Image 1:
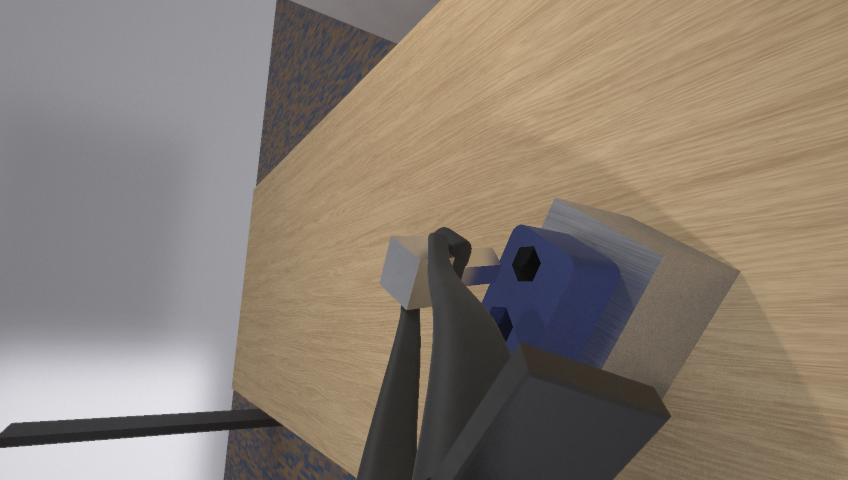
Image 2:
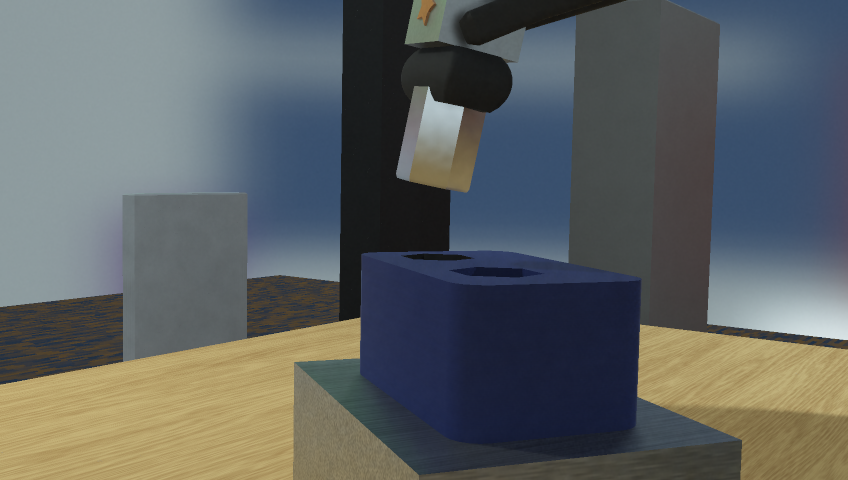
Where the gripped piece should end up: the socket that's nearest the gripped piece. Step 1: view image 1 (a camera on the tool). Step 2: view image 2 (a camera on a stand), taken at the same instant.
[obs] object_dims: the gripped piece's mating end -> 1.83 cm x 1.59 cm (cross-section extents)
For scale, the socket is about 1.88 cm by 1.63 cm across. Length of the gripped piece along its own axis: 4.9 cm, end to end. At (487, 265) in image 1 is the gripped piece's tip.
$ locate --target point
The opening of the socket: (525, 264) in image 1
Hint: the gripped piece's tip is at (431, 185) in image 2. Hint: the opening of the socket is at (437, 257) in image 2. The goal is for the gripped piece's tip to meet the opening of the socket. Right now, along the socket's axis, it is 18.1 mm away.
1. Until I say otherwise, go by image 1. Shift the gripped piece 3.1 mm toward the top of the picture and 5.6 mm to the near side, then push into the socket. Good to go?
No. Swing the gripped piece's back end 8 degrees toward the top of the picture and 7 degrees to the far side, pivoting on its leading end. Then make that move, and slide it straight in.
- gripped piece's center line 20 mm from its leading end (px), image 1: (454, 268)
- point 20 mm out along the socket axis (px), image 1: (492, 259)
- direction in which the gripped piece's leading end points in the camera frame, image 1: [0.78, -0.02, 0.62]
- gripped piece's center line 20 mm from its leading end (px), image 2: (449, 103)
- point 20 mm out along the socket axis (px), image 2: (439, 177)
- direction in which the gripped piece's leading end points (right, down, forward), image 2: [-0.21, 0.97, 0.09]
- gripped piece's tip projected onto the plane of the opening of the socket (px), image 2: (430, 259)
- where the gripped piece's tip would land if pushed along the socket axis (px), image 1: (516, 269)
